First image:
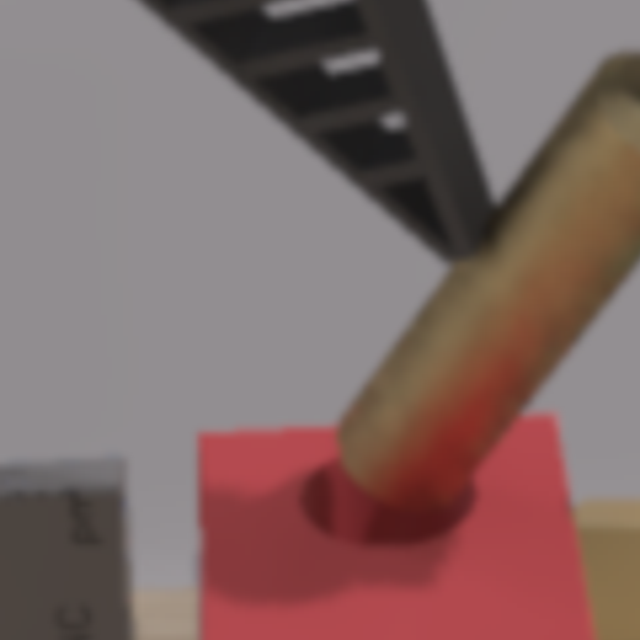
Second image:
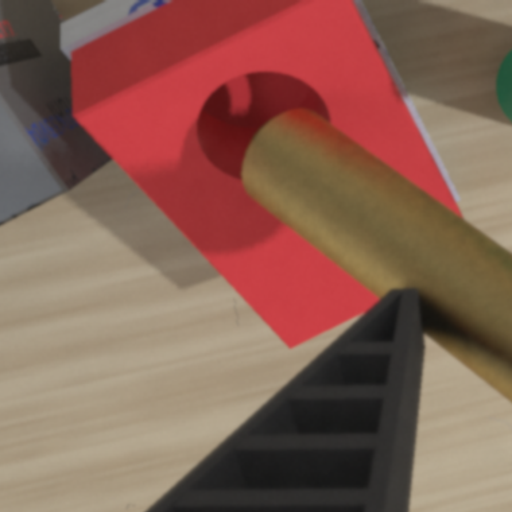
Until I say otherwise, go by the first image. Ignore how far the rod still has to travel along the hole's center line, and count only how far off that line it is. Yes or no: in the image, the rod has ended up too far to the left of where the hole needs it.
No
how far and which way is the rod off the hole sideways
0.6 mm right
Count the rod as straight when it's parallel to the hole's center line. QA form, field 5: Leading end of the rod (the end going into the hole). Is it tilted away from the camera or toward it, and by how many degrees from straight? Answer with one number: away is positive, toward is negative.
16°
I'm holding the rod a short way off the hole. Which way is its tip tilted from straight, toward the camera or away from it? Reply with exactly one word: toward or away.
away
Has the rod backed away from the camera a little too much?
No
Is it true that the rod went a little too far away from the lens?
No
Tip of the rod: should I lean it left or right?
Right.
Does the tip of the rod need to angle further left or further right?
Further right
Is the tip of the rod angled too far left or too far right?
Too far left
